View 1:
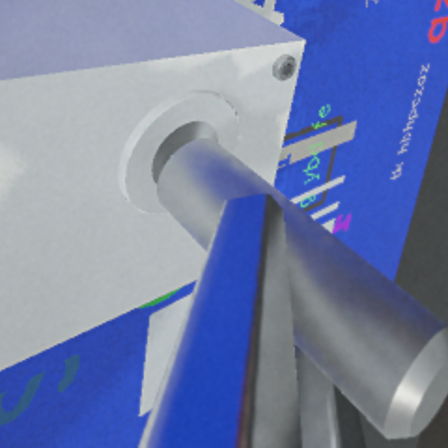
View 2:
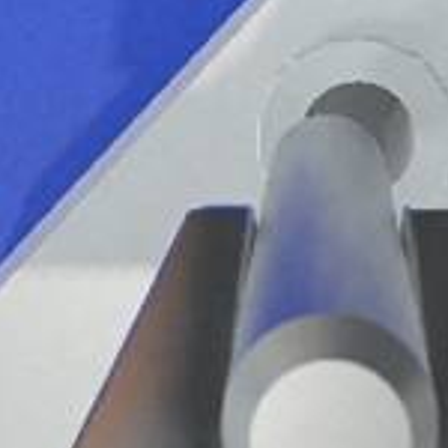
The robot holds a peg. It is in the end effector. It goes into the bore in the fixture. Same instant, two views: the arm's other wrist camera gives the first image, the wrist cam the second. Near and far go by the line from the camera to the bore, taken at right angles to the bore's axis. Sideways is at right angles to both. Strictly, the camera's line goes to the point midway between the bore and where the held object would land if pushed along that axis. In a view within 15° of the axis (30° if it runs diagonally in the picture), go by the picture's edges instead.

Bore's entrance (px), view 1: (186, 155)
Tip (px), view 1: (185, 168)
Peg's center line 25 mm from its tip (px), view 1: (279, 254)
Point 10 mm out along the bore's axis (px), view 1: (216, 184)
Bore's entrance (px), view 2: (357, 138)
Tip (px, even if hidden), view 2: (327, 168)
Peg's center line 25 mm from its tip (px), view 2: (328, 257)
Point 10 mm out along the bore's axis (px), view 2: (360, 168)
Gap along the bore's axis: 0.54 cm
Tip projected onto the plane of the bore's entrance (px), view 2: (327, 152)
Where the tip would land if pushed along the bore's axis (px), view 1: (169, 153)
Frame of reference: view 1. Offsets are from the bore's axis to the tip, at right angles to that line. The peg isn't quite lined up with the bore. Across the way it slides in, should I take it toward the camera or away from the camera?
away
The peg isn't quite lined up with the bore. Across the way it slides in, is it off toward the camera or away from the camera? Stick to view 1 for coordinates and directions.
toward
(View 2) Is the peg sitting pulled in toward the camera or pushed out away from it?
Pushed out away from the camera, 1.5 mm.
